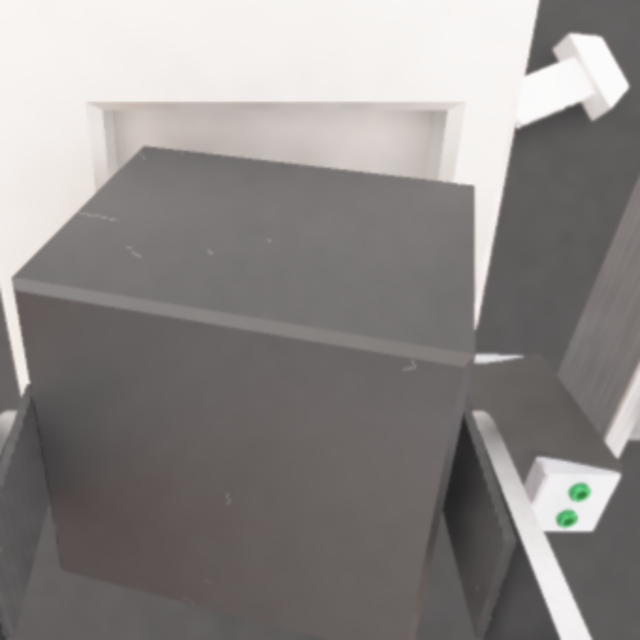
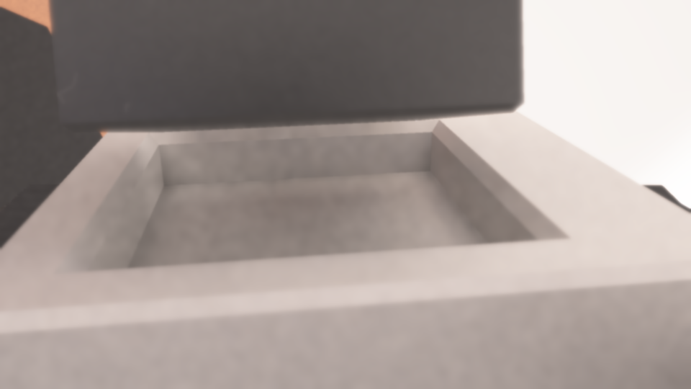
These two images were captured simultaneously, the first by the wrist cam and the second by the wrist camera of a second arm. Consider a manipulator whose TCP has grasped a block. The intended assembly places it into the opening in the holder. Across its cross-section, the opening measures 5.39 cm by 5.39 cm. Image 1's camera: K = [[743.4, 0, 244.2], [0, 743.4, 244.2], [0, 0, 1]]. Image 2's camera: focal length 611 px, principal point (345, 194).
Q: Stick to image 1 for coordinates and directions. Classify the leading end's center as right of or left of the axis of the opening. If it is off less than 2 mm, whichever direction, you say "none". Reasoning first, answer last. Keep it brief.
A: Leading end at (294, 300), opening at (272, 264)
Gap along the axis ≈ 8.5 mm
Pushed straight in, it lands at (291, 272)
Its miss has a component of 18.7 px right
Scale that way ≈ 5.82 px/mm
Offset = 18.7 / 5.82 = 3.2 mm
Final answer: Right
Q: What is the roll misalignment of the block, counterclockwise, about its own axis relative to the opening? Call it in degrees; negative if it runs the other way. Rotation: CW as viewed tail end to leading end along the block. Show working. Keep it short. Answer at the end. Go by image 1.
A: Across its leading end, its midline runs from (158, 278) to (442, 323)
Matched to the opening, that would run from (158, 280) to (442, 322)
So it's rolled about 1° clockwise
Final answer: -1
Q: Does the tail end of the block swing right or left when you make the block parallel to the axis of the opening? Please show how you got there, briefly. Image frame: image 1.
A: Leading end at (294, 300)
30 mm back along its center line: (247, 426)
If it were straight, that would be at (308, 432)
The difference has a component of 60.3 px left
At about 7.8 px/mm, that's 60.3 / 7.8 = 7.7 mm
Its tail end leans asin(7.7 / 30) = 15° that way, so its leading end points right
Final answer: Right
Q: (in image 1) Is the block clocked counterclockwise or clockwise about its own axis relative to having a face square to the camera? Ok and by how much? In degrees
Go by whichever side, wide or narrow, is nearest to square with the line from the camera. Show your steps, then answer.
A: Across its leading end, its midline runs from (158, 278) to (442, 323)
Square to the camera, that would run from (161, 249) to (432, 352)
So it's rolled about 14° counterclockwise
Final answer: Counterclockwise, 14 degrees
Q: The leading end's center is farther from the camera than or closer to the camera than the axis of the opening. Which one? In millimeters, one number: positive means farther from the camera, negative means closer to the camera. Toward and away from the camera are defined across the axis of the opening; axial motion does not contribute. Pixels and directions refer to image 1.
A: 1.9
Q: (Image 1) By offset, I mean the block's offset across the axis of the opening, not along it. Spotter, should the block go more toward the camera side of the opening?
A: Yes
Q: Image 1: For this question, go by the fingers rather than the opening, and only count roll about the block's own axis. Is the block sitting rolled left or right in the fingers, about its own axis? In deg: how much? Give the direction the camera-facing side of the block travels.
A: Right, 1 degree
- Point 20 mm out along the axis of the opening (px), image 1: (276, 334)
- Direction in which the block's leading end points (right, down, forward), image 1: [0.26, -0.48, 0.84]
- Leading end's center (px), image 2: (296, 124)
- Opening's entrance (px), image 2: (307, 172)
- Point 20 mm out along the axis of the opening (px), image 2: (302, 40)
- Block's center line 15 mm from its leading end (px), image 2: (290, 18)
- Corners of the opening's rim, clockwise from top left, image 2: (157, 134), (432, 122), (547, 232), (78, 264)
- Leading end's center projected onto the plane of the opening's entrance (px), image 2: (298, 180)
